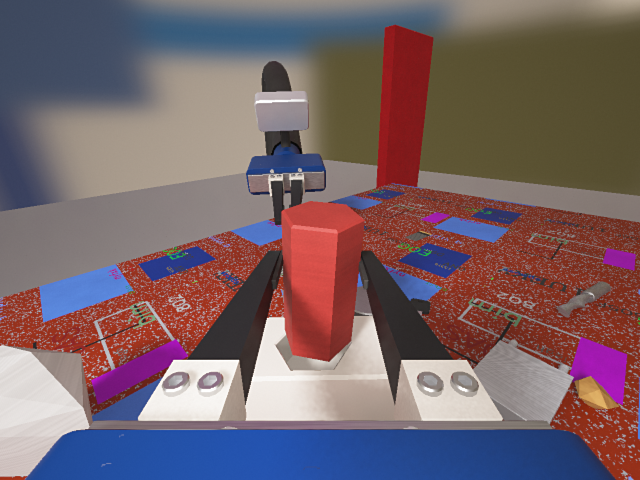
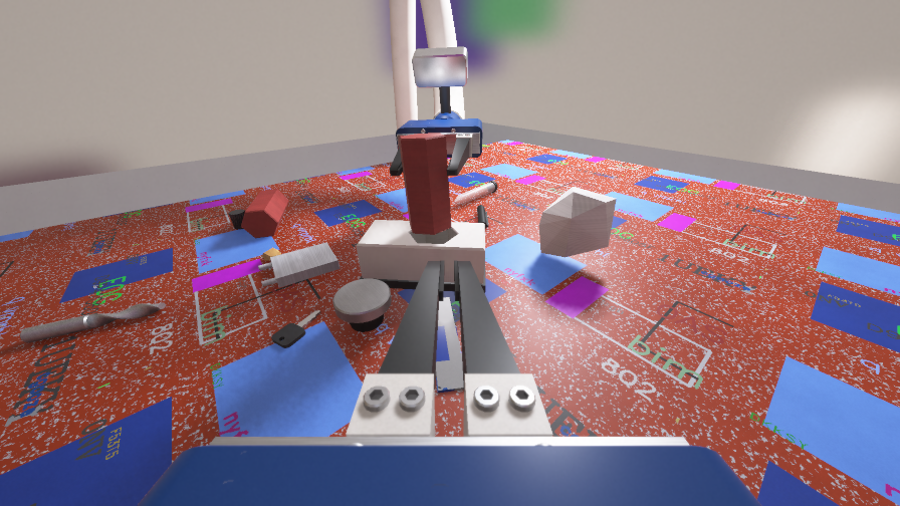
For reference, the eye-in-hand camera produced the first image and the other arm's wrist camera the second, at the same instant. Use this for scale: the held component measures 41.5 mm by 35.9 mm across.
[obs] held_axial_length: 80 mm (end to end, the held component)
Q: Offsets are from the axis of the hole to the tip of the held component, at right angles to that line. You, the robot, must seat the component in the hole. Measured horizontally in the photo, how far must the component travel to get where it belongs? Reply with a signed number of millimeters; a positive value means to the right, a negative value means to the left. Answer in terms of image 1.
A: -2.7 mm
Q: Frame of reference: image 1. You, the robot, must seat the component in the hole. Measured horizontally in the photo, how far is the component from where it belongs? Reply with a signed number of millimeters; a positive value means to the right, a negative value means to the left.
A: +2.7 mm
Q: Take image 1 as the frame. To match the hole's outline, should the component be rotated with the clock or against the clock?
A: against
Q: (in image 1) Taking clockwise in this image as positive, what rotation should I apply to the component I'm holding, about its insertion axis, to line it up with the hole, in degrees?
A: -11°
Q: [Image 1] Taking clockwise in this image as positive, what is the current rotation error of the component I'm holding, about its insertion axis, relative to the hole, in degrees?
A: +11°
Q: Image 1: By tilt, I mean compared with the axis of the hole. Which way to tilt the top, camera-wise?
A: Away from the camera.
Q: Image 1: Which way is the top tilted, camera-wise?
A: Toward the camera.
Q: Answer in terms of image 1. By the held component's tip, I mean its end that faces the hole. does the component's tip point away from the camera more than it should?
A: yes
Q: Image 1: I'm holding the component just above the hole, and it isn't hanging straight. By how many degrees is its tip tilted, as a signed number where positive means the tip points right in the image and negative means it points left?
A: -3°
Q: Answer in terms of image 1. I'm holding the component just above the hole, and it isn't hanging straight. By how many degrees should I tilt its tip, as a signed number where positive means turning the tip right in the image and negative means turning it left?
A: 3°
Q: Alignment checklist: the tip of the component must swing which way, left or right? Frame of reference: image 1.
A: right
